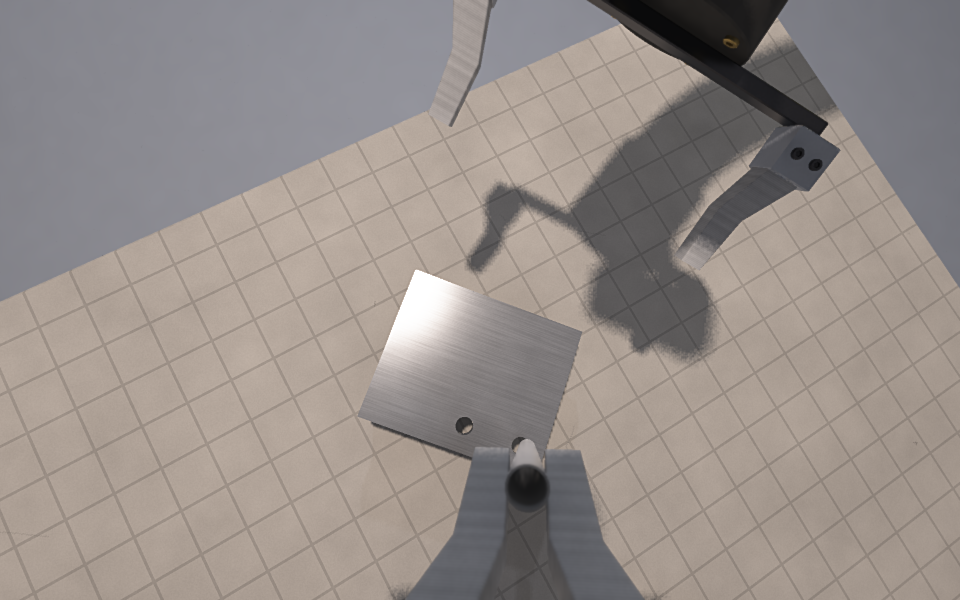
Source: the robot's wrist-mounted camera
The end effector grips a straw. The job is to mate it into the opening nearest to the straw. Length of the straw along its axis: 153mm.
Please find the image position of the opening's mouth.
[520, 446]
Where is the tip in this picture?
[526, 447]
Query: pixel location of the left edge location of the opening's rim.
[511, 446]
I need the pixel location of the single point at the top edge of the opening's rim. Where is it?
[520, 436]
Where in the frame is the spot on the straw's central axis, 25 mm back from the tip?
[527, 450]
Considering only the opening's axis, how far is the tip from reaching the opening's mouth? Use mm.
Unclear when looking along the axis: roughly 0 to 19 mm. A side view would help.
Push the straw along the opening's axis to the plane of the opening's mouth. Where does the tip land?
[522, 444]
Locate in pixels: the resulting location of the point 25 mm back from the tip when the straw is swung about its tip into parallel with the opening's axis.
[536, 456]
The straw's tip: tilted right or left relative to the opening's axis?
Right
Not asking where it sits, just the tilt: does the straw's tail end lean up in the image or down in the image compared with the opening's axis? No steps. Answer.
Up
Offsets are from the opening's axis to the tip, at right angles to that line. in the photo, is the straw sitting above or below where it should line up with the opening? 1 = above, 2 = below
1
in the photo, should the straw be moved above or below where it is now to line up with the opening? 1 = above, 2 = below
2
